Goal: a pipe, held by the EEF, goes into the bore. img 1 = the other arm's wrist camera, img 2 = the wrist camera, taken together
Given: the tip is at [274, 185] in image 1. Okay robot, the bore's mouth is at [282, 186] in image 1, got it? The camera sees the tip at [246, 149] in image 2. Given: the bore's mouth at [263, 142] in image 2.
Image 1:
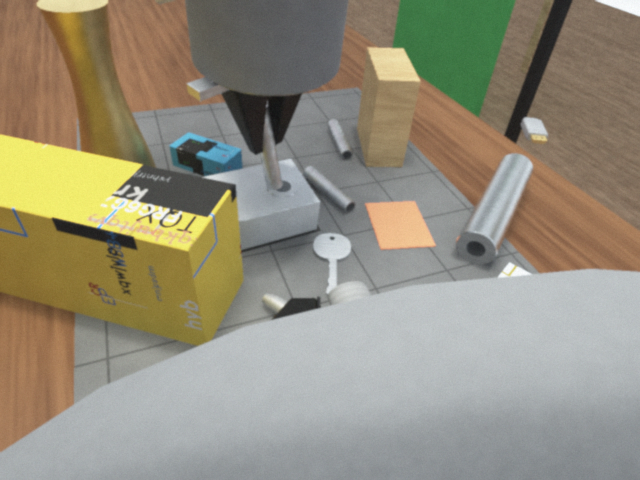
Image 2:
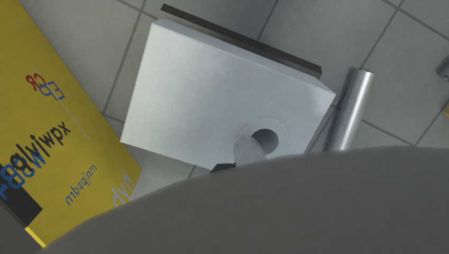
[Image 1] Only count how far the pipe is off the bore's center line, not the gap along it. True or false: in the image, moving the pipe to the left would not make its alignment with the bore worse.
False
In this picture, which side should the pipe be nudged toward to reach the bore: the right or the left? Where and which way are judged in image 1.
It should be nudged toward the right.
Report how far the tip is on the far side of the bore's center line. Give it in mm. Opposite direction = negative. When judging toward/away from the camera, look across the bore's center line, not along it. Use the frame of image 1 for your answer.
-6
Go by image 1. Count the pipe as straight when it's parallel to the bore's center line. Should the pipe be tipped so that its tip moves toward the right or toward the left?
Its tip should move toward the left.
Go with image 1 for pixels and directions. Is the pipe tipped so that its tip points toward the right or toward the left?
Its tip points toward the right.
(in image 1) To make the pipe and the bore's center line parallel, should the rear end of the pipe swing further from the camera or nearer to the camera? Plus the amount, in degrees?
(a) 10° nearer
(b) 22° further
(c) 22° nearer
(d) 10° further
a
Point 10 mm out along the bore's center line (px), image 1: [282, 175]
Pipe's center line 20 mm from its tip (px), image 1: [269, 160]
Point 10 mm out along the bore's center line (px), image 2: [267, 153]
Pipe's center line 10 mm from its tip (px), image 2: [248, 155]
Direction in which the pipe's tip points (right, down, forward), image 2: [0.00, -0.16, 0.99]
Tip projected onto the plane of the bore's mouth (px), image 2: [245, 143]
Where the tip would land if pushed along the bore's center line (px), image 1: [274, 191]
